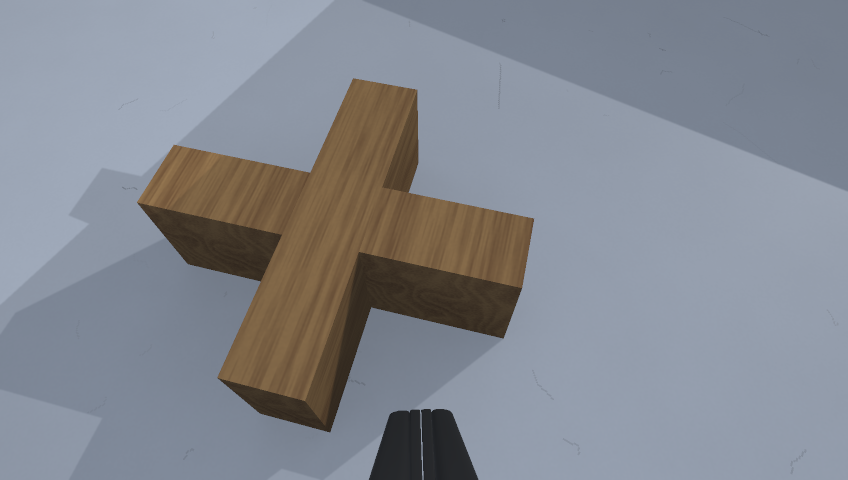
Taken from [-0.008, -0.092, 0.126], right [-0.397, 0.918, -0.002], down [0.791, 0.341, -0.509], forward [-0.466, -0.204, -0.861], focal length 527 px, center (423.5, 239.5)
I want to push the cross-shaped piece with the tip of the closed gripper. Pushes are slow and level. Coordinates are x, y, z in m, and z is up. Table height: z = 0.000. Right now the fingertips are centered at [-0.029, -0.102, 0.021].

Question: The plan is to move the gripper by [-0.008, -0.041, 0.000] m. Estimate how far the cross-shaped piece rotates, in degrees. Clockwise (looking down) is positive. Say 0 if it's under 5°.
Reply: 27

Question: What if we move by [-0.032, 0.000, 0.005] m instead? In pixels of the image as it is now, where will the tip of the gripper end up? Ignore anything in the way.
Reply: [481, 267]
